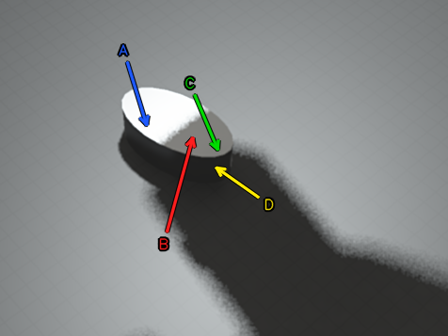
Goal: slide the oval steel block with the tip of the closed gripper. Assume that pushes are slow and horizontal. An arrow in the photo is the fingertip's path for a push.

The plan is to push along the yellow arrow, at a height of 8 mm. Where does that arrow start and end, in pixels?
From (258, 197) to (216, 167)

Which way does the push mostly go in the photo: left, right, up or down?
left

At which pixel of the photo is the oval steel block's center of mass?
(176, 135)

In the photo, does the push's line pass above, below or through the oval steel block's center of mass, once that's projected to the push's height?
Through it

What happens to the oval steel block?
It slides along with almost no turn.
